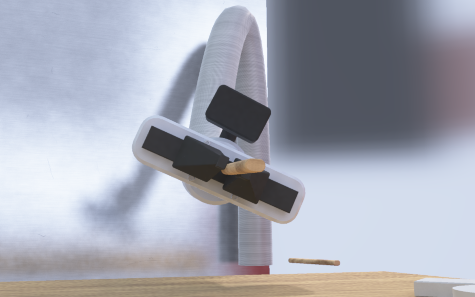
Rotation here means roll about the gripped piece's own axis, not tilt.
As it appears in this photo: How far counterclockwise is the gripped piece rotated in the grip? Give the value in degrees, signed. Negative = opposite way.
19
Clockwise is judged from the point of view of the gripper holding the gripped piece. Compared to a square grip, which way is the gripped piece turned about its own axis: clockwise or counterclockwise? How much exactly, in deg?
Clockwise, 19°
